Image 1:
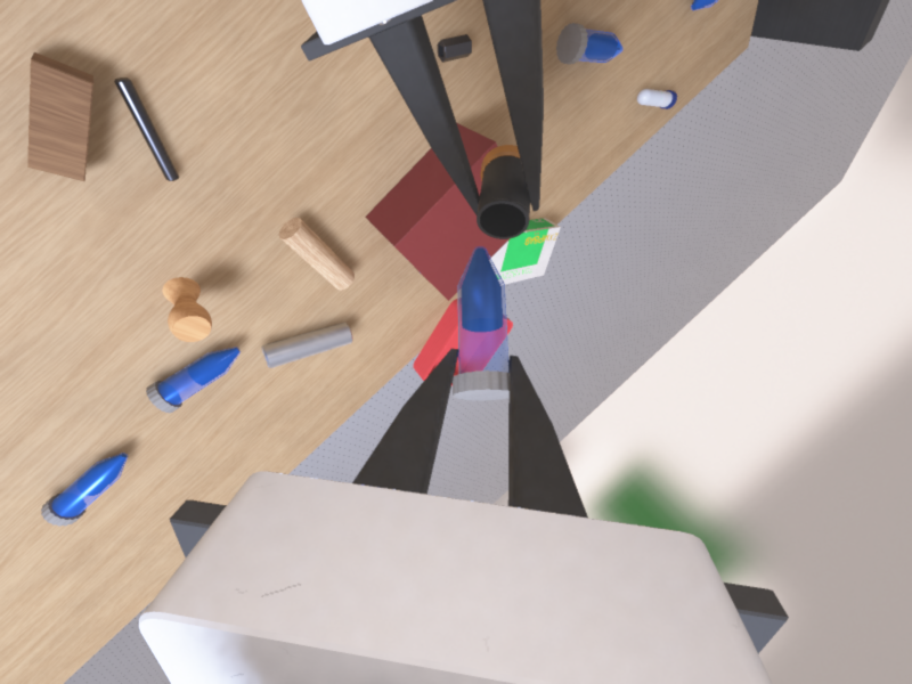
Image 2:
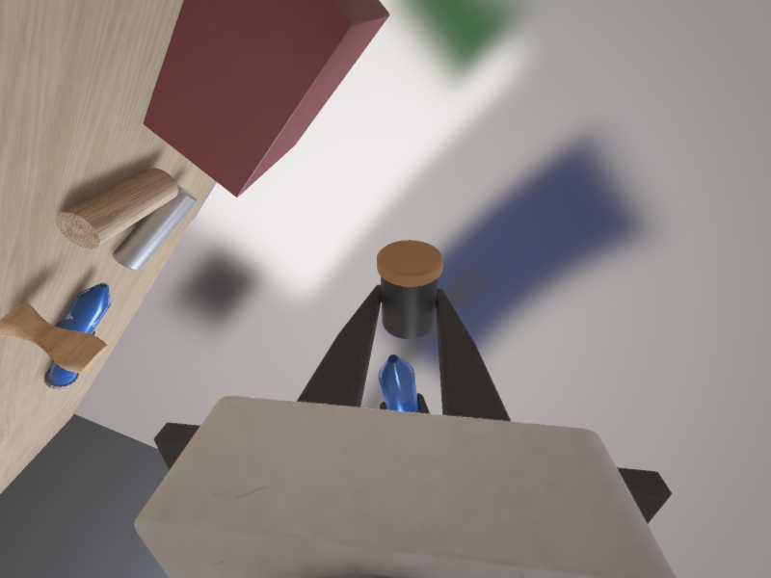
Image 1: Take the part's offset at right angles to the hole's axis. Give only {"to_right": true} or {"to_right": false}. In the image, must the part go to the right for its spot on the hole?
{"to_right": true}

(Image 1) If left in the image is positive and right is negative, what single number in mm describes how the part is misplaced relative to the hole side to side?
+10 mm

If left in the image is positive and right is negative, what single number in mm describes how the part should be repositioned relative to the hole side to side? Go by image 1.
-10 mm

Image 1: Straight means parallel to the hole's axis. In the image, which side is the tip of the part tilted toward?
Left

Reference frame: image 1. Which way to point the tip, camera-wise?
Away from the camera.

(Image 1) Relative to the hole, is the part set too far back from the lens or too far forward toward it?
Too far forward toward the lens, 4 mm.
